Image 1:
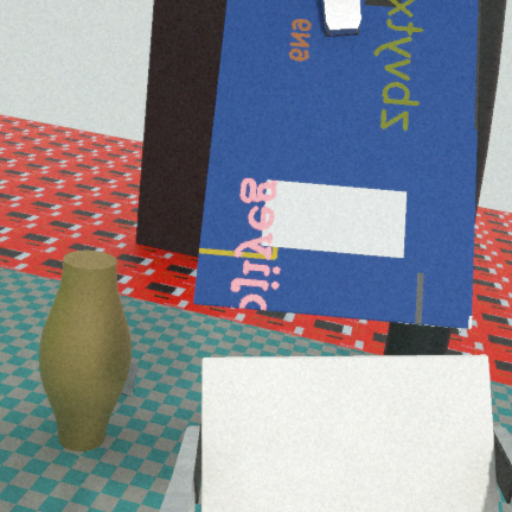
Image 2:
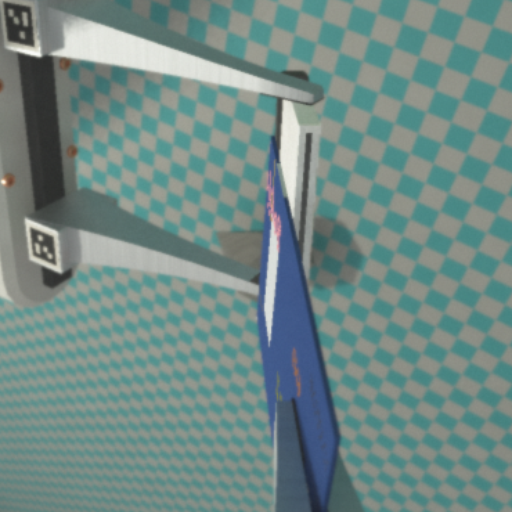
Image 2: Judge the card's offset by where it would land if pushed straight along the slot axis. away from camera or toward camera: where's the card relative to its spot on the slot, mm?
toward camera, 6 mm
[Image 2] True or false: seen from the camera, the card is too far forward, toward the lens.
True
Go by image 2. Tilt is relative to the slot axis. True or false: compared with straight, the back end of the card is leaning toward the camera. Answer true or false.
false
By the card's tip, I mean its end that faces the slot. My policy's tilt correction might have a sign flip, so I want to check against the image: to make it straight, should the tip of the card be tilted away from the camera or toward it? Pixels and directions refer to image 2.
The tip should be tilted away from the camera.
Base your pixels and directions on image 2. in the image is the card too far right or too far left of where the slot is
too far left
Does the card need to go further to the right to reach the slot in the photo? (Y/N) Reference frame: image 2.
Y
